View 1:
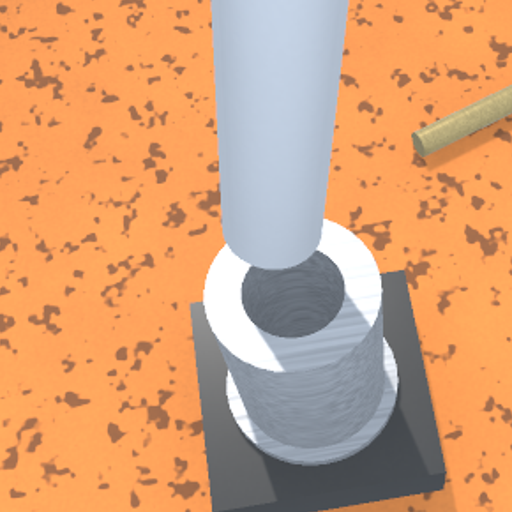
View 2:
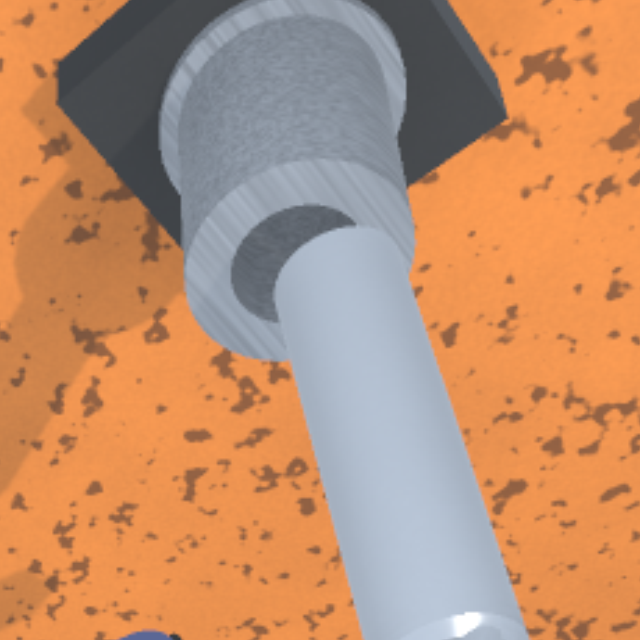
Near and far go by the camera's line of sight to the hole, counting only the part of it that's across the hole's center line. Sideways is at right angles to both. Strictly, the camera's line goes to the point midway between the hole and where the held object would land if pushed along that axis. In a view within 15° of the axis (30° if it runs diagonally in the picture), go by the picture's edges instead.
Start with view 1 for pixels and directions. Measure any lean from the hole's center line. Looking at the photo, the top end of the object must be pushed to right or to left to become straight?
left

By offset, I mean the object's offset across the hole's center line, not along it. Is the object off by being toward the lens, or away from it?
Away from the lens, 4.2 mm.

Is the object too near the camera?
No

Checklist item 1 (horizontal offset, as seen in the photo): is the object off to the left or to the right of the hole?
Left

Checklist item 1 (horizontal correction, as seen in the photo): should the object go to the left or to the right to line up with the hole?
Right

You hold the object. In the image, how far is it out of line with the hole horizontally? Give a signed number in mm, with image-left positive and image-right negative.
+0.9 mm

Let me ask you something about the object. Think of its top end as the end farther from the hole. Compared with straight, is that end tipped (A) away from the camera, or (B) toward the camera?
A
